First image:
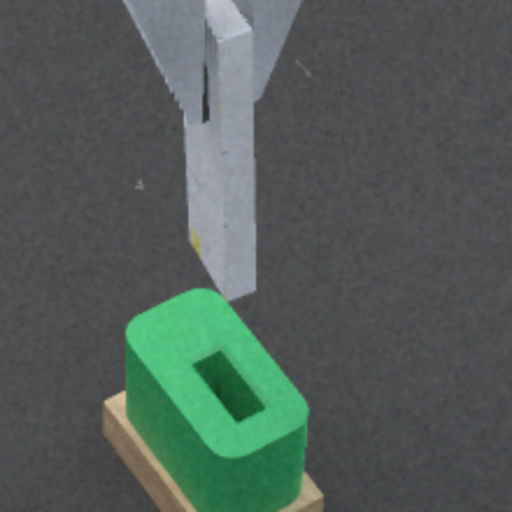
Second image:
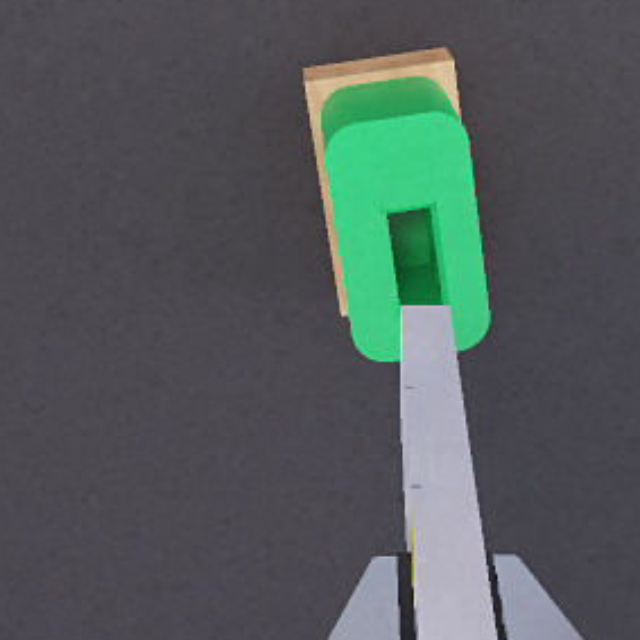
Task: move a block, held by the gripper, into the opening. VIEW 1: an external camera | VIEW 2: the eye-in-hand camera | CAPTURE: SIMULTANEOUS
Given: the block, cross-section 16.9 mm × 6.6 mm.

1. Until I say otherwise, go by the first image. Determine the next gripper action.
Tilt the block's tail end 3° to the right and 3° away from the viewer, pivoting on its tip. Turn it 7° anticlockwise, as seen from its tail end. Move the block 2.4 mm to the right and 1.0 mm away from the viewer. Then slide it straight in.
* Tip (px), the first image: (222, 265)
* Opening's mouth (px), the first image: (228, 383)
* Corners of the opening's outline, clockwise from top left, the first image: (191, 361), (220, 346), (266, 405), (237, 420)
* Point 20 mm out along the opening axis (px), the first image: (231, 324)
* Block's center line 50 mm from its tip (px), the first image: (217, 106)
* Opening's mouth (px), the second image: (415, 262)
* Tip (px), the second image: (424, 361)
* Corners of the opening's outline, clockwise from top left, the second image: (386, 215), (430, 208), (443, 307), (400, 314)
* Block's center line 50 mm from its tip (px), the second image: (443, 572)
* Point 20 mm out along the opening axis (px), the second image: (428, 307)
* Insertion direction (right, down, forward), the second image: [-0.08, -0.31, 0.95]
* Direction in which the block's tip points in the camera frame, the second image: [-0.02, -0.33, 0.94]
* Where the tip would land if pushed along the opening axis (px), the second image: (400, 261)
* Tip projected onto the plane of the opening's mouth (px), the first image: (217, 386)
